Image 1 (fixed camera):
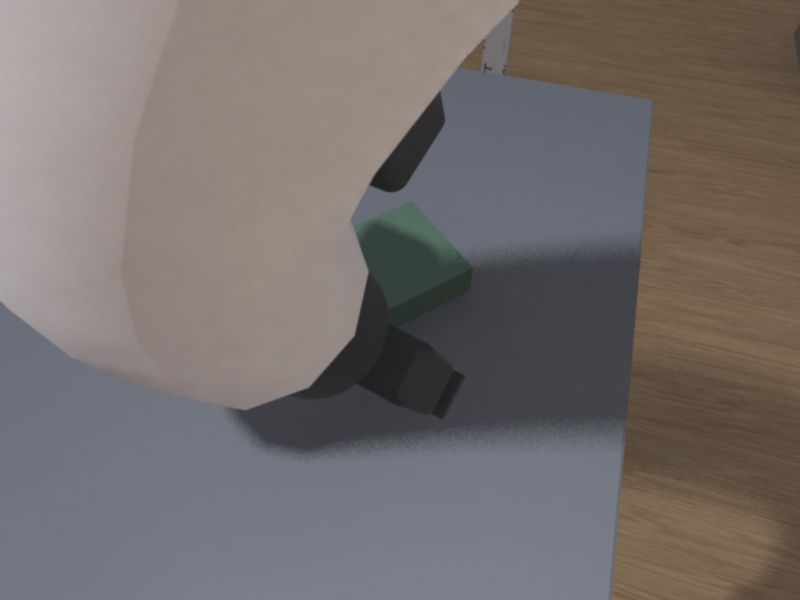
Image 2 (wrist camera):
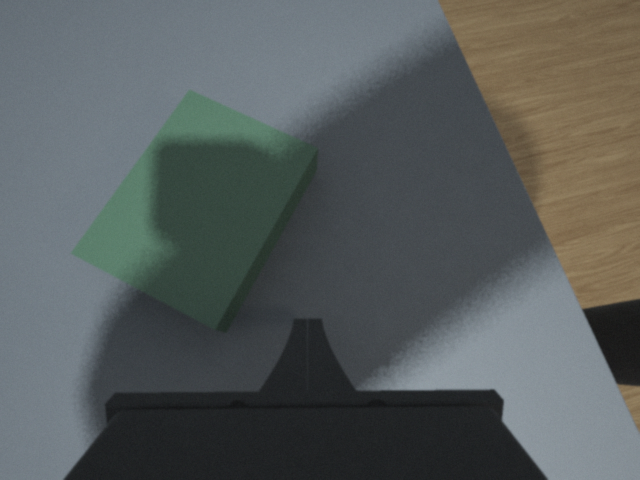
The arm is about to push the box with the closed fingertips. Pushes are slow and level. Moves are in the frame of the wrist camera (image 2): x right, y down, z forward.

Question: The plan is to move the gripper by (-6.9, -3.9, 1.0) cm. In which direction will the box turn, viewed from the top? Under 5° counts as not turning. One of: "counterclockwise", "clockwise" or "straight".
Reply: clockwise
